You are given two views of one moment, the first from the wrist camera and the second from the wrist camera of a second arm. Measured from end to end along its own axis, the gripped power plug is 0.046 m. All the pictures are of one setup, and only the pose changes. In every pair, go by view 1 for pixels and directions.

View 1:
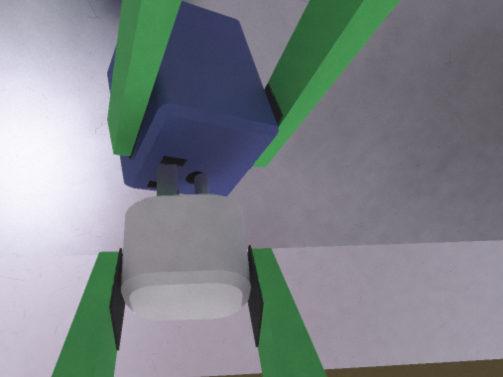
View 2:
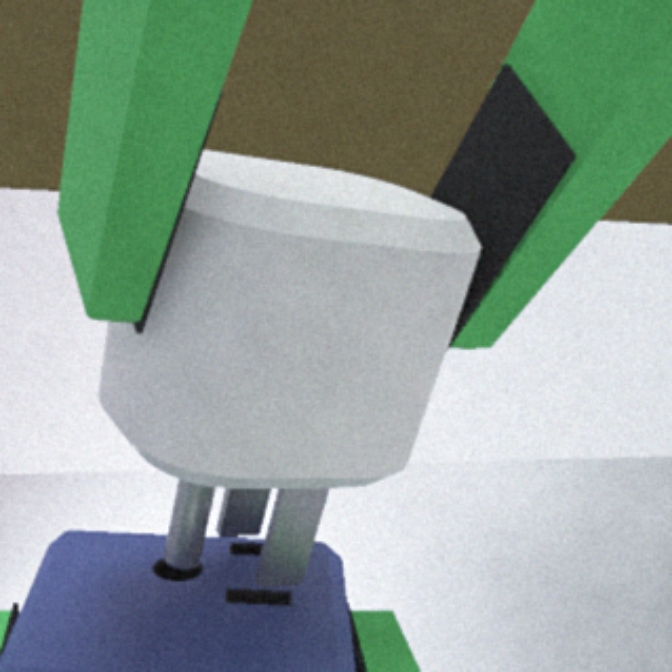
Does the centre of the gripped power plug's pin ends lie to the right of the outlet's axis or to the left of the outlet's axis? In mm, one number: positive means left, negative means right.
-1

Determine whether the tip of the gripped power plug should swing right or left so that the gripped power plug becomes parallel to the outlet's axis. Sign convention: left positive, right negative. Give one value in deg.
9

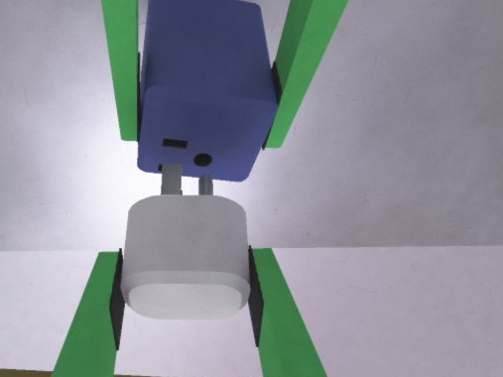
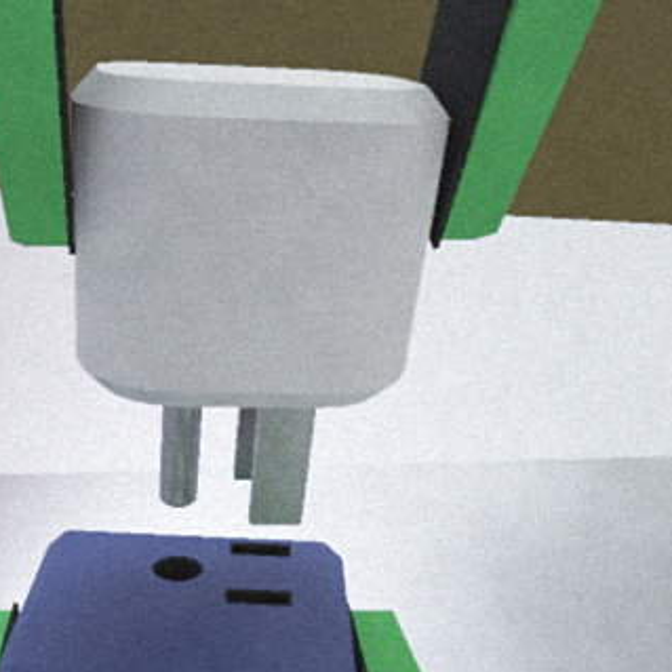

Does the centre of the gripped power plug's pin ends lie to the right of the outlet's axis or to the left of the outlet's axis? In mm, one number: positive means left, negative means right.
0

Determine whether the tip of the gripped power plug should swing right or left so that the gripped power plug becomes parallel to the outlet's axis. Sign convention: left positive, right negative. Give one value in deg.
2

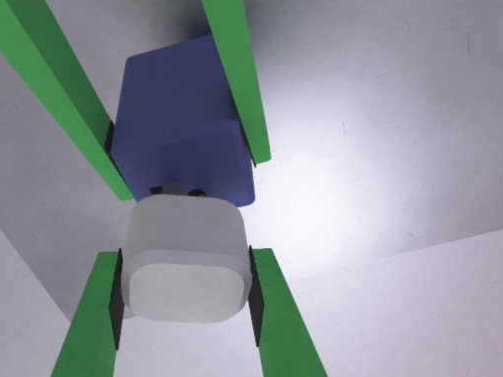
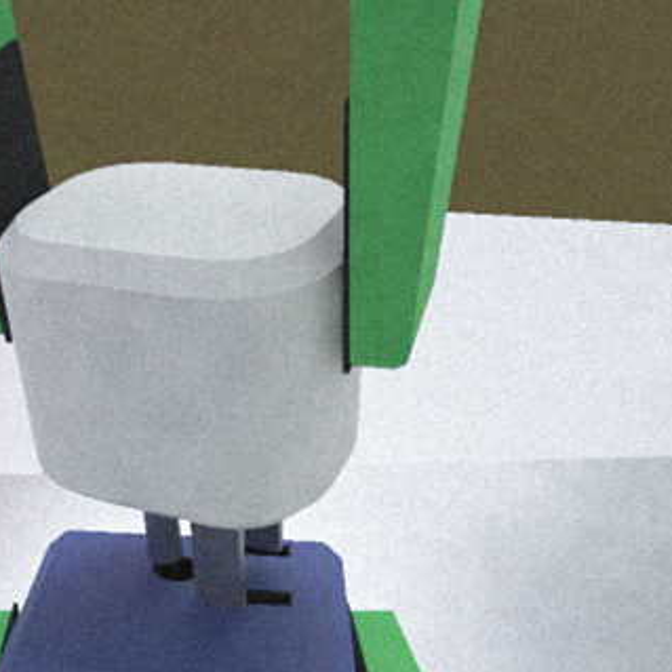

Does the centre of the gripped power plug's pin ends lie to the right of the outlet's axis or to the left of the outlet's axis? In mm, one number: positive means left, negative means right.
-2

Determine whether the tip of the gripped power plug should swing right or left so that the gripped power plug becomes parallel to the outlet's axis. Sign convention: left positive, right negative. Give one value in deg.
-1

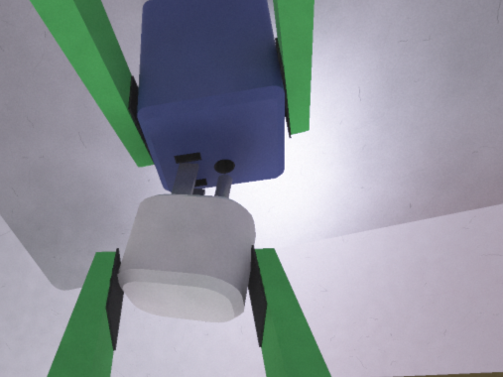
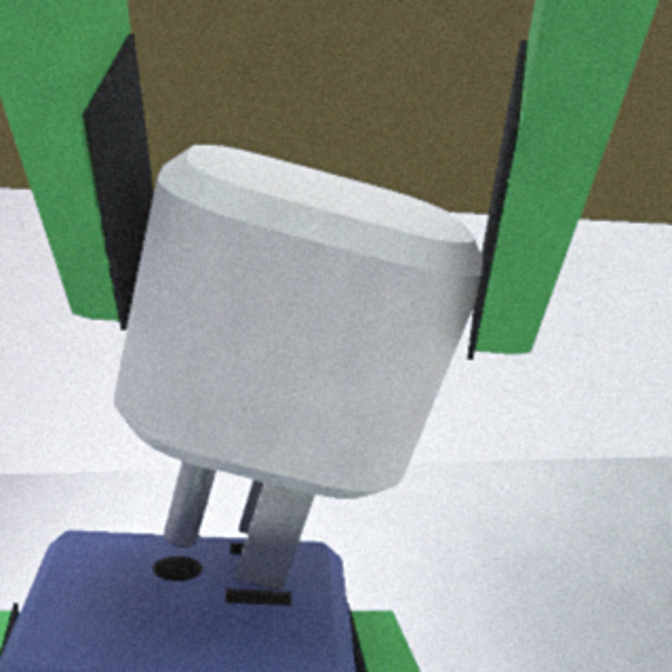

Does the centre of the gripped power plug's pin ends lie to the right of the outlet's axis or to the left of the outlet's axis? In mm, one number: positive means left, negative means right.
0

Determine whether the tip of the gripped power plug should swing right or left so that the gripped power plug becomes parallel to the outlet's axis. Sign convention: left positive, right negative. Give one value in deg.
13

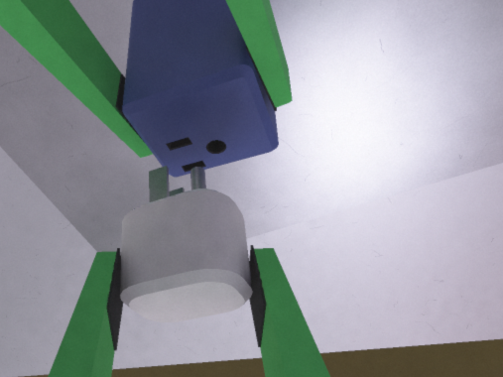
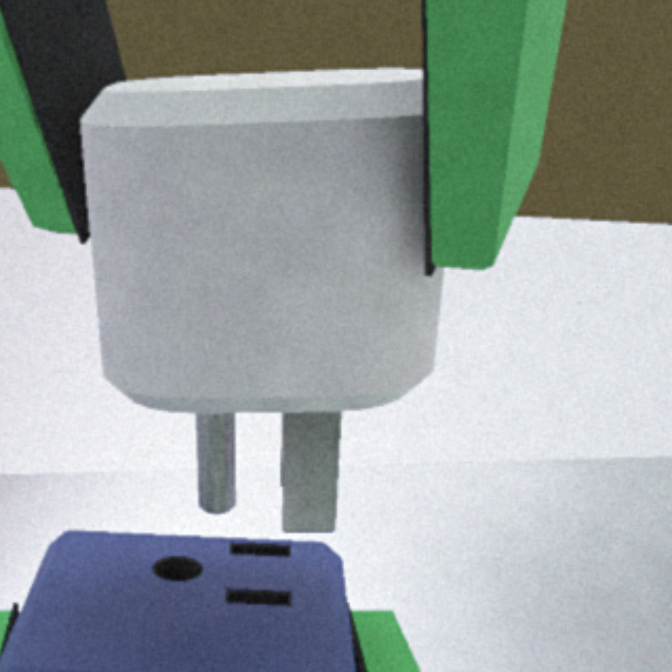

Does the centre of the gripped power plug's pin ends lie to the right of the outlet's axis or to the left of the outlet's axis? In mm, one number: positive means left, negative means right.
6

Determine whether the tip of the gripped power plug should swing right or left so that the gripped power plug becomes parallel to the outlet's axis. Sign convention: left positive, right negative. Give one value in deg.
-3
